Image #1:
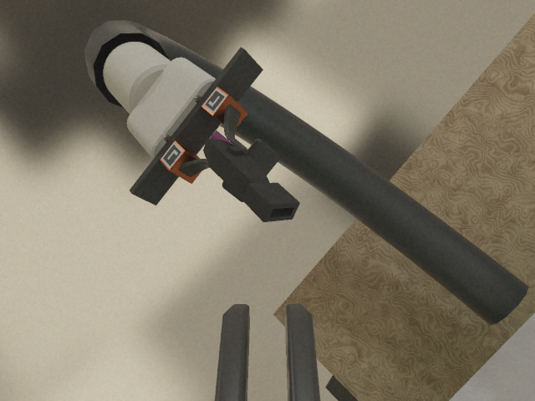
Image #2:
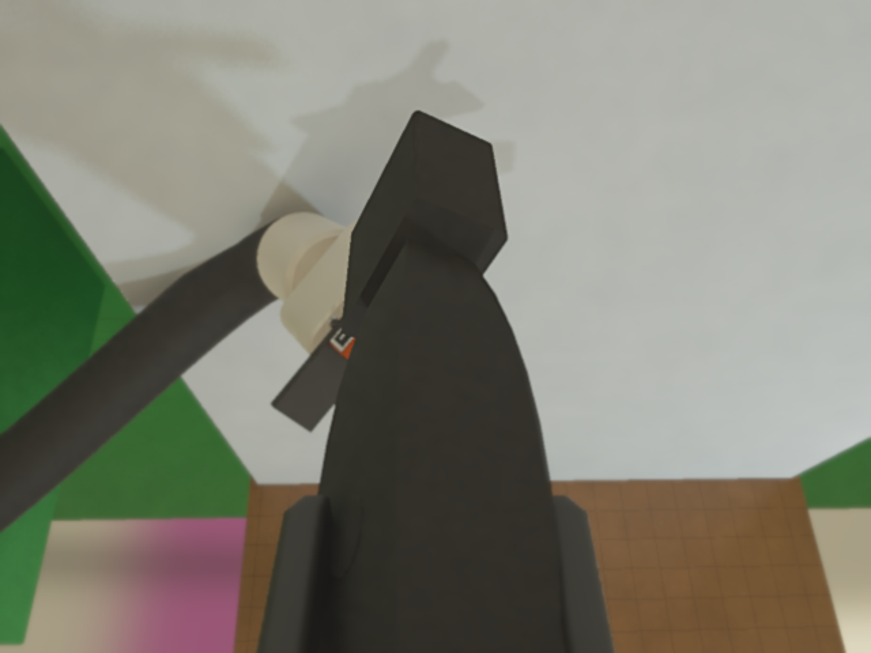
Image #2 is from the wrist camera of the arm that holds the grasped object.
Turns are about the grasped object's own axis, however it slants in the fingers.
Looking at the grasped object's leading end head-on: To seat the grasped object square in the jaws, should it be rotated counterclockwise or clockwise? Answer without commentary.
Clockwise
